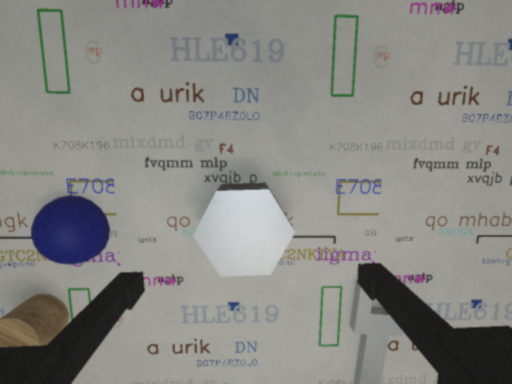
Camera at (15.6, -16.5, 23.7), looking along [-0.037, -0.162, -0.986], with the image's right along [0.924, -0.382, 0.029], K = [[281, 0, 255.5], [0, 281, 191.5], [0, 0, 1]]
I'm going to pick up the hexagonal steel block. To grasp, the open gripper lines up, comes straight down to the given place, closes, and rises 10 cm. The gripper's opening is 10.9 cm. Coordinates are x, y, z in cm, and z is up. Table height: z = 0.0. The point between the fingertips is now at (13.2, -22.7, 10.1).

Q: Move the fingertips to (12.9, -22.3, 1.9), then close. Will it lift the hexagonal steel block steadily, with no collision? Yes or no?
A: Yes

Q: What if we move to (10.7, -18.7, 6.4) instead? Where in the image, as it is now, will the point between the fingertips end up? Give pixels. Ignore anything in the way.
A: (188, 209)

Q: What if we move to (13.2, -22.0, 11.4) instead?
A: (246, 275)

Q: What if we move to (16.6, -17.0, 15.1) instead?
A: (284, 150)

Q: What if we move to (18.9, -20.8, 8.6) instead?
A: (333, 196)

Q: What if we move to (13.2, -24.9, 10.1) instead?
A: (268, 313)

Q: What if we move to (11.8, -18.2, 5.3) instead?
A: (204, 192)

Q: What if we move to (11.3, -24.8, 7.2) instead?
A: (235, 295)

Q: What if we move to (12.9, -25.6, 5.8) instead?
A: (262, 286)
